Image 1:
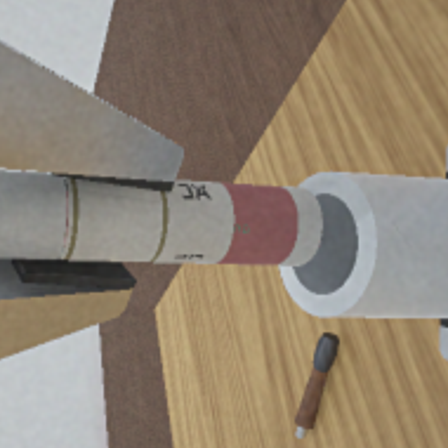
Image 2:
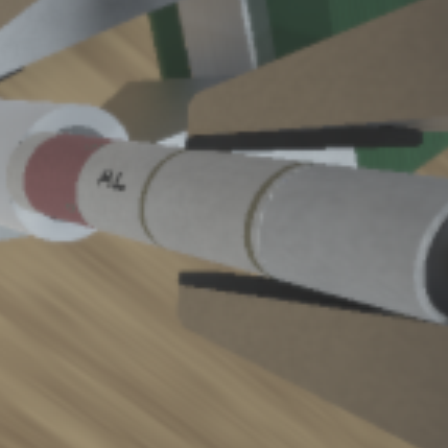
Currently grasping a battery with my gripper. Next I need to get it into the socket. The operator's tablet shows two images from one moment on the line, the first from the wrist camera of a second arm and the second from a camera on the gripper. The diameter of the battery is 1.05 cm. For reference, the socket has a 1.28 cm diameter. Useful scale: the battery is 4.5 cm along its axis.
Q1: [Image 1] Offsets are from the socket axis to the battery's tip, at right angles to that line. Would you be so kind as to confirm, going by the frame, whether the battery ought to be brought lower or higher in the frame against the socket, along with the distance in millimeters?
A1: Lower, 2.1 mm
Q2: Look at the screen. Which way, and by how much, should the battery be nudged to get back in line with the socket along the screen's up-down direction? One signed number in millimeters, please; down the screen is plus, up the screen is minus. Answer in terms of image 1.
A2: +2.1 mm
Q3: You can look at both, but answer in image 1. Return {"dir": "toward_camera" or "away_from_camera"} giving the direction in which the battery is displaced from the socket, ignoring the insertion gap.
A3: {"dir": "away_from_camera"}
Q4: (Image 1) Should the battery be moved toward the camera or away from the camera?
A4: toward the camera
